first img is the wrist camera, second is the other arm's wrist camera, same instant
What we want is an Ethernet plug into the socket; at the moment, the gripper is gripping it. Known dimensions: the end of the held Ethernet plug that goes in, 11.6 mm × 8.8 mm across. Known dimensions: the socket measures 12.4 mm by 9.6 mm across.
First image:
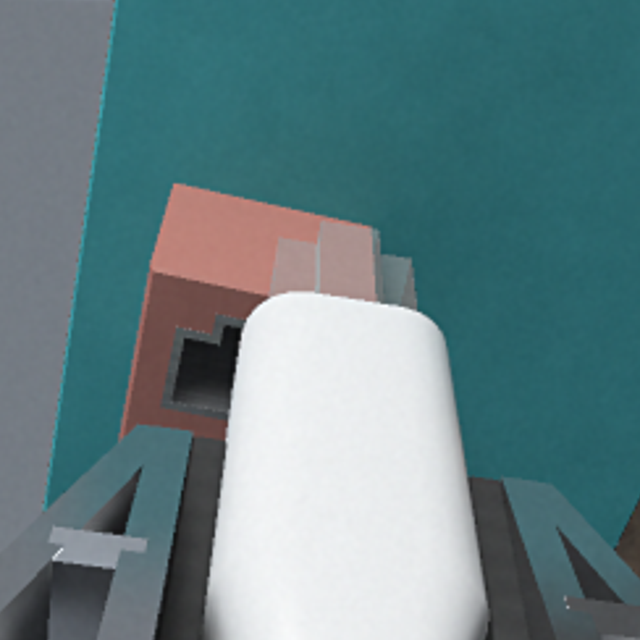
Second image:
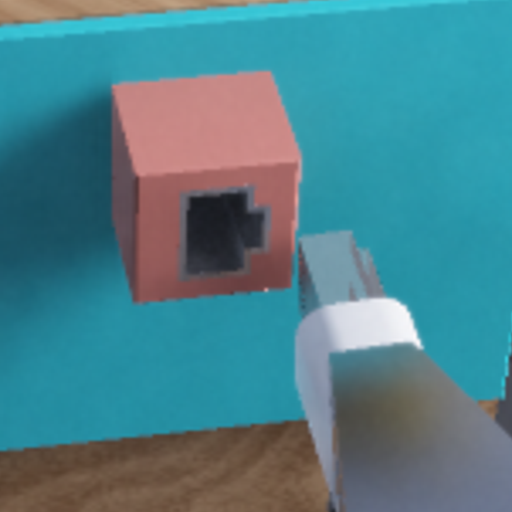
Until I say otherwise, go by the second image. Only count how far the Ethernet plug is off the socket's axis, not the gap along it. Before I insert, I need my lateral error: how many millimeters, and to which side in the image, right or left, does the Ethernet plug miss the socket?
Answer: 11.3 mm, right
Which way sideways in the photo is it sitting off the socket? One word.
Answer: right
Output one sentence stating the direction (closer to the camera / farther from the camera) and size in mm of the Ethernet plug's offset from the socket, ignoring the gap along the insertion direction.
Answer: The Ethernet plug is 9.5 mm farther from the camera.
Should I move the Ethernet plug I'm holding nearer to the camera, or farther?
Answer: I should move it nearer.
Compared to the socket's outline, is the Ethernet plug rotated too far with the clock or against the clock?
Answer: against
